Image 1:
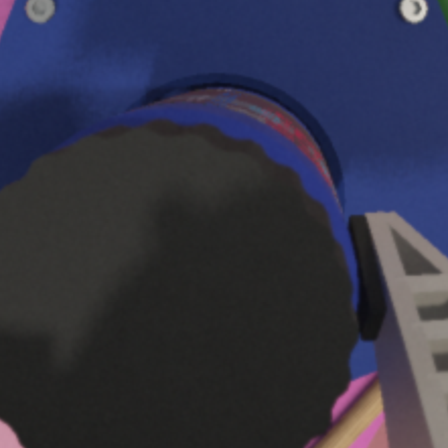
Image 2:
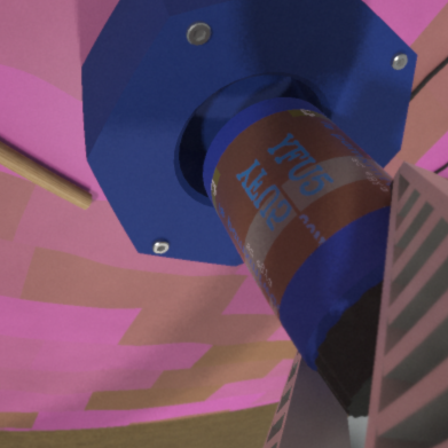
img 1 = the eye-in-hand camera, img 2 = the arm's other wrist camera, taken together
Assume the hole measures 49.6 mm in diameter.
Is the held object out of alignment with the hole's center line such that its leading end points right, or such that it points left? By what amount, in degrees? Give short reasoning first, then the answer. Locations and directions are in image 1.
Leading end at x=221, y=196
50 mm back along its center line: x=186, y=262
If it were straight, that would be at x=229, y=263
The difference has a component of 42.1 px left
At about 7.46 px/mm, that's 42.1 / 7.46 = 5.6 mm
Its rear end leans asin(5.6 / 50) = 6° that way, so its leading end points right
Answer: right, 6 degrees

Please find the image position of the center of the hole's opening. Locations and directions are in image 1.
x=216, y=203

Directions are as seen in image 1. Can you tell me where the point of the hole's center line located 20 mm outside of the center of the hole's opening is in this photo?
x=218, y=224

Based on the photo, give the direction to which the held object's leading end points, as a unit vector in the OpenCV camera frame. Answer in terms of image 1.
[0.14, -0.04, 0.99]

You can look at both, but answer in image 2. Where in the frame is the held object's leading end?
x=267, y=158

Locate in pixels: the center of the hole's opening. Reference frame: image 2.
x=257, y=147

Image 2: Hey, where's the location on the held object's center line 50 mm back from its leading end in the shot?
x=357, y=271

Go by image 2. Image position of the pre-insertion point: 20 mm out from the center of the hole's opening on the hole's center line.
x=282, y=190

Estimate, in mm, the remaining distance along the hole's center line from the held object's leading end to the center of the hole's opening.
4.2 mm

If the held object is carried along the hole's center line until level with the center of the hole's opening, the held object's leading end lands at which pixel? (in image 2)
x=262, y=149

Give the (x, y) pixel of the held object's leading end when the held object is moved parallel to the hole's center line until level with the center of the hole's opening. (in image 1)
x=221, y=192
